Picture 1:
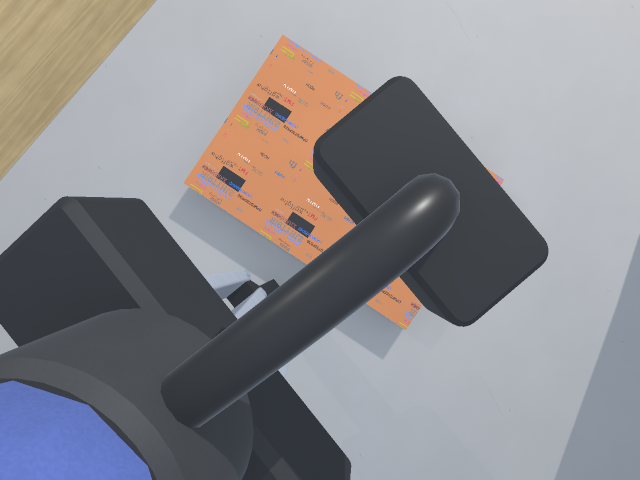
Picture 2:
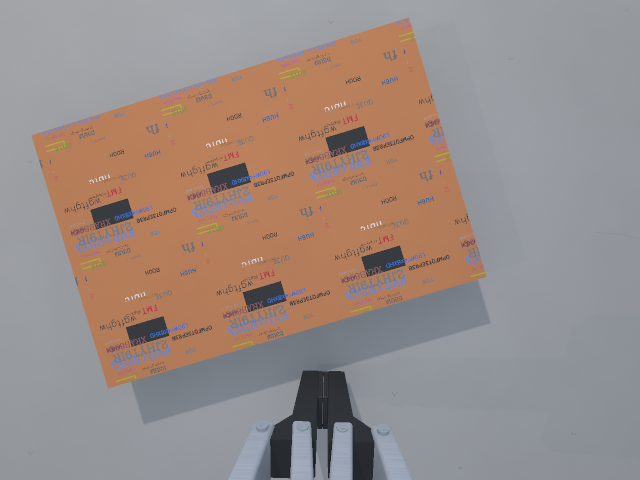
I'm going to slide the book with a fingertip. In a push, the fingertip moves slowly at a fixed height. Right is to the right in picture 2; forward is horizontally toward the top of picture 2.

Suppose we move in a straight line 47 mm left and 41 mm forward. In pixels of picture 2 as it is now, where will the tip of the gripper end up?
(229, 304)

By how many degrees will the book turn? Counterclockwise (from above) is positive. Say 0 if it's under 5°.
-17

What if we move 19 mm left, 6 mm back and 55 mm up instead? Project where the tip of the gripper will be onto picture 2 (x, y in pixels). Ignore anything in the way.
(266, 473)
